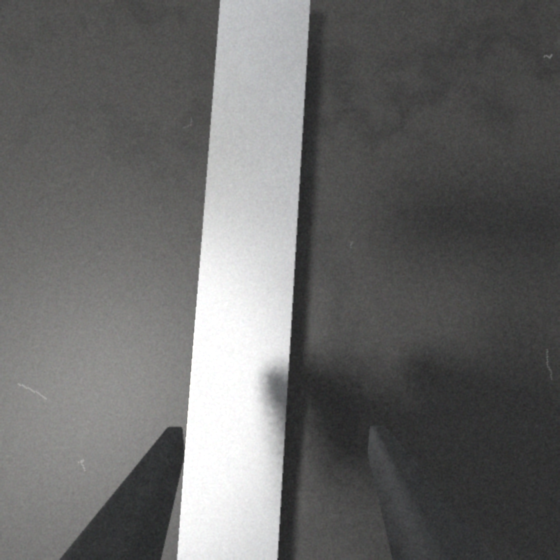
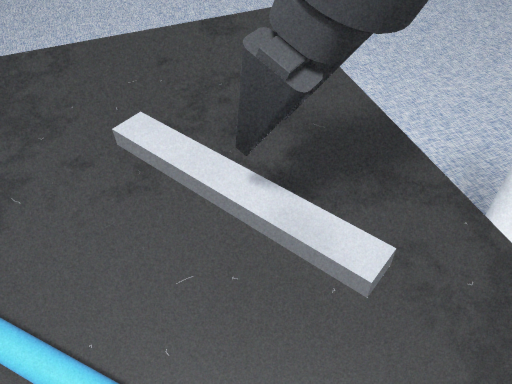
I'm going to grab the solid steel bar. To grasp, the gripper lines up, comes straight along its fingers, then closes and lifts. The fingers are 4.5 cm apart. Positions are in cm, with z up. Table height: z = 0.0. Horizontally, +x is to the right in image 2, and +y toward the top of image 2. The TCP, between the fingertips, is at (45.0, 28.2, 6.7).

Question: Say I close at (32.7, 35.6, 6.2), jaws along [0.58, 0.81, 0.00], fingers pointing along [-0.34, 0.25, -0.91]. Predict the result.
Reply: The fingers miss it, and close on air.
